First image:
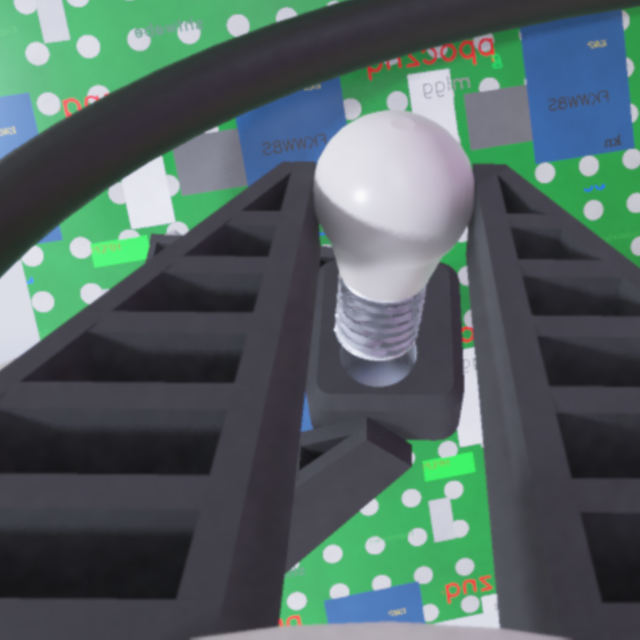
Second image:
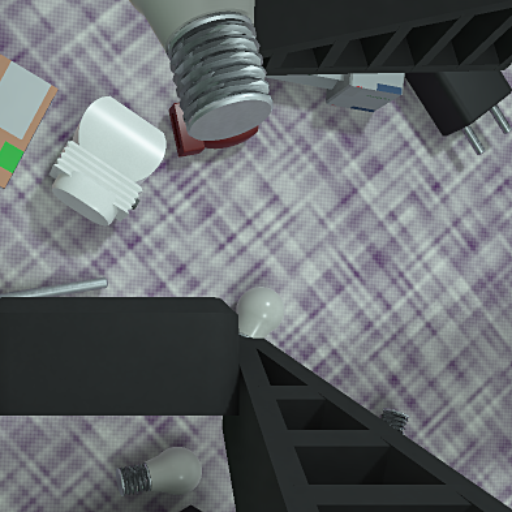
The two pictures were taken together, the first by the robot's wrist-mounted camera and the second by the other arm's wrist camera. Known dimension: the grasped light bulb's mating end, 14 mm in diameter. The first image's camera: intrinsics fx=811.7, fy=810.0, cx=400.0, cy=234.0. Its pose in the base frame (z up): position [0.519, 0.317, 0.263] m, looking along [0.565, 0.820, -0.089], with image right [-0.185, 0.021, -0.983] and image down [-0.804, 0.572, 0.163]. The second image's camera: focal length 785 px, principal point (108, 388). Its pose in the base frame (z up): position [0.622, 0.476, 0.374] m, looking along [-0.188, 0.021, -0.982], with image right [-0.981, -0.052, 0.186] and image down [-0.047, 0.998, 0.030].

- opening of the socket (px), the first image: (378, 352)
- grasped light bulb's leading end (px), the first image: (376, 331)
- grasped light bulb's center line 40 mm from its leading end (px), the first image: (402, 126)
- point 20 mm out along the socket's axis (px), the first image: (377, 297)
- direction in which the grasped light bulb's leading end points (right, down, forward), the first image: [-0.11, 0.77, 0.63]
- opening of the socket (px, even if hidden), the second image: (150, 307)
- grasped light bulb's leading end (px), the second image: (230, 121)
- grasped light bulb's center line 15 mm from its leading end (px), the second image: (207, 30)
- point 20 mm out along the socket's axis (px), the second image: (150, 176)
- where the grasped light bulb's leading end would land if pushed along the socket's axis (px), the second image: (230, 307)
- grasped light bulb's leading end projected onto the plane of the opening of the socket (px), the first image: (377, 407)
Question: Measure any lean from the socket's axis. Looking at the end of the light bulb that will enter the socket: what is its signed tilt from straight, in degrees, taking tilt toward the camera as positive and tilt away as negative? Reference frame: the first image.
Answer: 12°
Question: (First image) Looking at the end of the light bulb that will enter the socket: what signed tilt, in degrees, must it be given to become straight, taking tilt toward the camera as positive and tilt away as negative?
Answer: -12°
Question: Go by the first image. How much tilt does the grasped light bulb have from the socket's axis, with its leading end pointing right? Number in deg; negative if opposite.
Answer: -6
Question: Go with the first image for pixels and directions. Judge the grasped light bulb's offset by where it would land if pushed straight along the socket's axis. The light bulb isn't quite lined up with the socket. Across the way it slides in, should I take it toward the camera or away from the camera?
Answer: away
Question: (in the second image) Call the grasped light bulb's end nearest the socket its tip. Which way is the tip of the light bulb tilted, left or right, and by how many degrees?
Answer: Right, 13 degrees
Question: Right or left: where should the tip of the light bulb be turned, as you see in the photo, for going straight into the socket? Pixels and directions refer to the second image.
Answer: left
